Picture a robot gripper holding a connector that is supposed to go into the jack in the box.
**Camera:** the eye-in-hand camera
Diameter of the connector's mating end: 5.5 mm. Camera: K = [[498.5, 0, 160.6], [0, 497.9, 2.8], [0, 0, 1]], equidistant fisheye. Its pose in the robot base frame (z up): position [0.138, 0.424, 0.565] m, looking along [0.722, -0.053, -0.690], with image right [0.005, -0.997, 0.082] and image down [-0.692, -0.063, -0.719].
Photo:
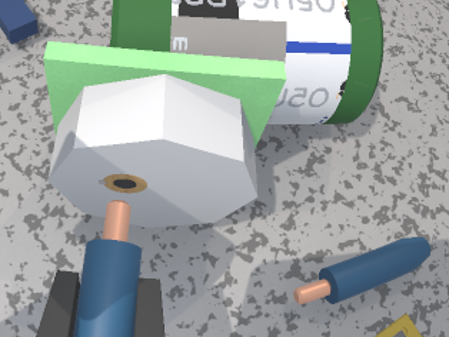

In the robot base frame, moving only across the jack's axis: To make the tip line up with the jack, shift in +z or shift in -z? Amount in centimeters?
1.2 cm -z
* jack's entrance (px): [124, 183]

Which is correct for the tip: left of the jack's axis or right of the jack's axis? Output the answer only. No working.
left

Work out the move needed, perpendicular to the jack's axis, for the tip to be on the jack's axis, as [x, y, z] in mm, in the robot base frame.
[0.0, -0.7, -12.0]
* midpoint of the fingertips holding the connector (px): [108, 288]
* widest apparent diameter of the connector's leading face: 17 px
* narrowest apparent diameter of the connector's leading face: 6 px
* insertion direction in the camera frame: [0.04, -0.69, 0.72]
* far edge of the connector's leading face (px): [119, 205]

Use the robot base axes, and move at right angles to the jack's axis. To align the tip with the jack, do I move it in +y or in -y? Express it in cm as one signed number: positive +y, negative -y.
-0.1
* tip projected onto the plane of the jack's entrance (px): [123, 162]

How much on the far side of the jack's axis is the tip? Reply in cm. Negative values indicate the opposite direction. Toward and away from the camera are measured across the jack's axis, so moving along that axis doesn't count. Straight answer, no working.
-1.2

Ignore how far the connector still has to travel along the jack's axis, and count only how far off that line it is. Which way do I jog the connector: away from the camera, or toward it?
away
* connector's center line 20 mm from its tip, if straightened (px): [111, 286]
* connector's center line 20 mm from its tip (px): [109, 286]
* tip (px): [119, 202]

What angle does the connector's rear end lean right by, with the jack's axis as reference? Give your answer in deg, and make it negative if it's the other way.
-1

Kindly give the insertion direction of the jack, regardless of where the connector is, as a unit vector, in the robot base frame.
[1.00, -0.04, 0.00]
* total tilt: 2°
